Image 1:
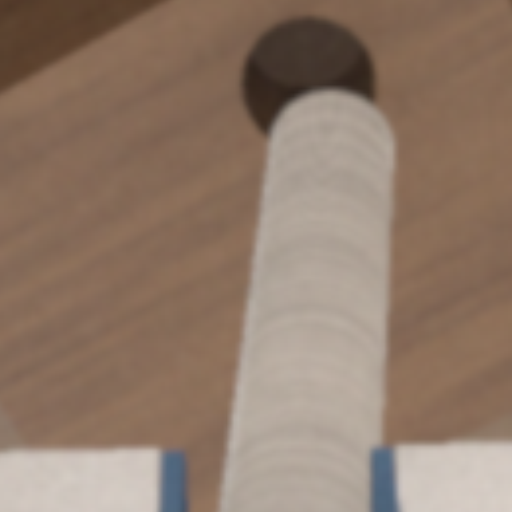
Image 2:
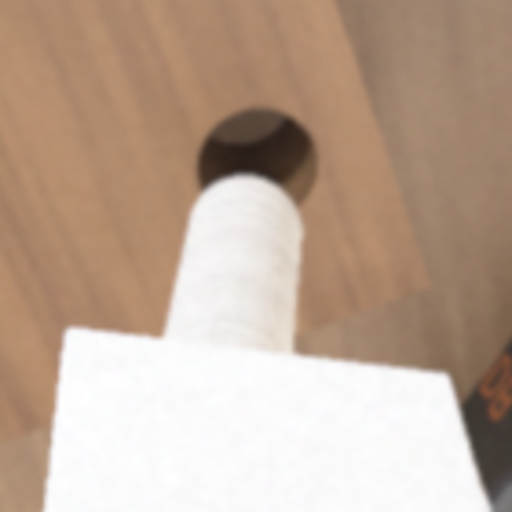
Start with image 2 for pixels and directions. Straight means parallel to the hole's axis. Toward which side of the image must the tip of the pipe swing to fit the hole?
Left
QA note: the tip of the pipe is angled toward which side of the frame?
Right
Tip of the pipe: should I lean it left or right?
Left.
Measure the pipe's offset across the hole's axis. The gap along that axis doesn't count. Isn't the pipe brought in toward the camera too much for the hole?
No
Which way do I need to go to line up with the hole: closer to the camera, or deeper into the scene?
Closer to the camera.
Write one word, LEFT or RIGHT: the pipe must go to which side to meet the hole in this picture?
RIGHT
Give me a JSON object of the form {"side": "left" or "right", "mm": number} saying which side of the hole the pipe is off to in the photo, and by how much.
{"side": "left", "mm": 2.4}
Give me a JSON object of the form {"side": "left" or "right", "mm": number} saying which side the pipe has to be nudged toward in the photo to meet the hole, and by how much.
{"side": "right", "mm": 2.4}
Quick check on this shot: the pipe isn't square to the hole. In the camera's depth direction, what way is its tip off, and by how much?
Away from the camera, 7°
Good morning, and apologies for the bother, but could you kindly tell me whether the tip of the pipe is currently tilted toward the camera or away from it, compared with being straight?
Away
